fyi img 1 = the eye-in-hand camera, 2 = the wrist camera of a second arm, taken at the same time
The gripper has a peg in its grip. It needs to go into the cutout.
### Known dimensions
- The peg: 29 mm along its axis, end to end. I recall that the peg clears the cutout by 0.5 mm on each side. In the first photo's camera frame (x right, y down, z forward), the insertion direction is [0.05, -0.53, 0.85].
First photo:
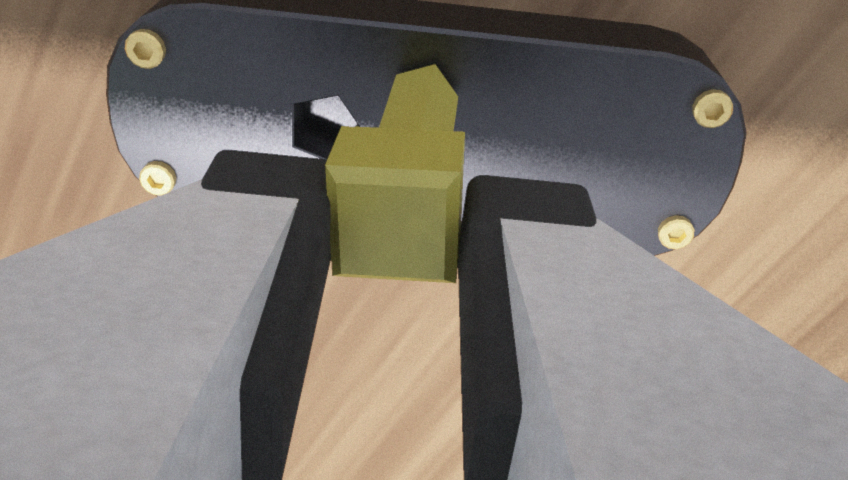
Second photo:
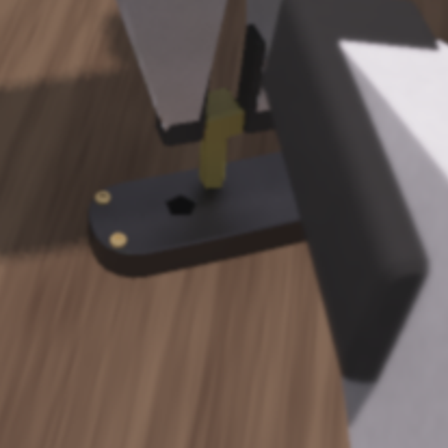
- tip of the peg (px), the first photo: (424, 95)
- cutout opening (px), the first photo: (324, 129)
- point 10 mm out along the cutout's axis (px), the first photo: (309, 168)
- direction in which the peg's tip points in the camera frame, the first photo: [0.08, -0.53, 0.84]
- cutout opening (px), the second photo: (180, 205)
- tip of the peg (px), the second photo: (212, 179)
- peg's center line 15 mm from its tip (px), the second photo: (214, 140)
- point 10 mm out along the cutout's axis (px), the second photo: (182, 179)
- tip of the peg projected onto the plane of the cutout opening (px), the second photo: (212, 182)
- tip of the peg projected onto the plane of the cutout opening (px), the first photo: (424, 90)

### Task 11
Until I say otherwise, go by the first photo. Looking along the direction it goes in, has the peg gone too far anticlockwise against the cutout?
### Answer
Yes

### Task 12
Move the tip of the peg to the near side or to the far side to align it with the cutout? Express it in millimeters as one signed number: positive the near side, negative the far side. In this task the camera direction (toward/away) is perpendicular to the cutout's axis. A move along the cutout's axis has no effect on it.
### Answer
-8.0

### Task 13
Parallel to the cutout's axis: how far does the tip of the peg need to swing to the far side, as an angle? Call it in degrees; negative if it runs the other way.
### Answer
1

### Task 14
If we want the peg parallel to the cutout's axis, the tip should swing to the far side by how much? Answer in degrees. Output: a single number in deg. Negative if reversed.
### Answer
1

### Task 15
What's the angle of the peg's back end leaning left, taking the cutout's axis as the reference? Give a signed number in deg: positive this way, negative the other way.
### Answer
2

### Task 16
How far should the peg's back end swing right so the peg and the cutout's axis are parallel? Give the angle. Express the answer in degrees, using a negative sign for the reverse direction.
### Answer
2
